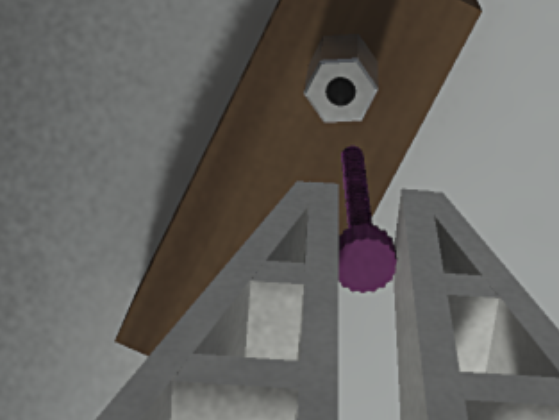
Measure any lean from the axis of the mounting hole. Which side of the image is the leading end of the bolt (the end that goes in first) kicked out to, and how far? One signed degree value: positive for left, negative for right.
4.8°
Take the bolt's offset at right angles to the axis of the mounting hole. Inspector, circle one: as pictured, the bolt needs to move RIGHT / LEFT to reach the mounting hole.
Left
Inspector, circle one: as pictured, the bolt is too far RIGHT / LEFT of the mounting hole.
Right
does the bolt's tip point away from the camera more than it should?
no
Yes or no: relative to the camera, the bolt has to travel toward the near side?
Yes
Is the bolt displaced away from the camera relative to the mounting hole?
Yes
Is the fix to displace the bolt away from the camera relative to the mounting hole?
No
